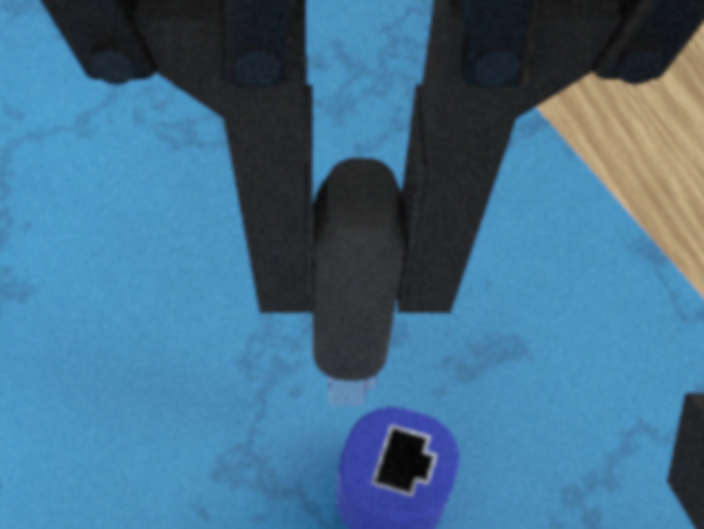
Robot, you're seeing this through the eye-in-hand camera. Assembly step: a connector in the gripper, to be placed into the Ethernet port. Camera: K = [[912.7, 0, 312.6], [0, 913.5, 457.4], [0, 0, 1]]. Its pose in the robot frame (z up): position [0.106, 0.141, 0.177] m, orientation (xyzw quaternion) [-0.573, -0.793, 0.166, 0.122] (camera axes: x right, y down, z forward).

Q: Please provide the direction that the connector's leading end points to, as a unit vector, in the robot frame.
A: [0.00, -0.01, -1.00]
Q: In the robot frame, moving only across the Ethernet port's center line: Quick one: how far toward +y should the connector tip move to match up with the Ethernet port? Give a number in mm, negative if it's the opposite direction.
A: 15
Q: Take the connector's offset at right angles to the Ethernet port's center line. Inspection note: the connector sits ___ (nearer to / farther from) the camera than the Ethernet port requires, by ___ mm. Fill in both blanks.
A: Farther from, 12 mm
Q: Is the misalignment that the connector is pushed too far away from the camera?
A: Yes
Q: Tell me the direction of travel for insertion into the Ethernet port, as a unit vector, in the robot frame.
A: [0.00, 0.00, -1.00]
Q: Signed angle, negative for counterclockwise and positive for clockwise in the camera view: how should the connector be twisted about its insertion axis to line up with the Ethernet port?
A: 18°
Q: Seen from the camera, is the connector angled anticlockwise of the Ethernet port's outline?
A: Yes
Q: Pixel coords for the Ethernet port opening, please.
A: (401, 459)
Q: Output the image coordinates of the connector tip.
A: (346, 379)
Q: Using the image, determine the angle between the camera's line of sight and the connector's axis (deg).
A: 29°
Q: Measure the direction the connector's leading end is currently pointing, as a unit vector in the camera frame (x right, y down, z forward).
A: [-0.01, 0.40, 0.92]
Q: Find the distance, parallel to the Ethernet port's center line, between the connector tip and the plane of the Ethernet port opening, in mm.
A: 6 mm
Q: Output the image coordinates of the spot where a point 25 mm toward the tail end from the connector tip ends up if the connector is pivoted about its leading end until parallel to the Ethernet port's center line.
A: (351, 306)
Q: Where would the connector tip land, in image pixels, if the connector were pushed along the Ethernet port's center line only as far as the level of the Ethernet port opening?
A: (344, 393)
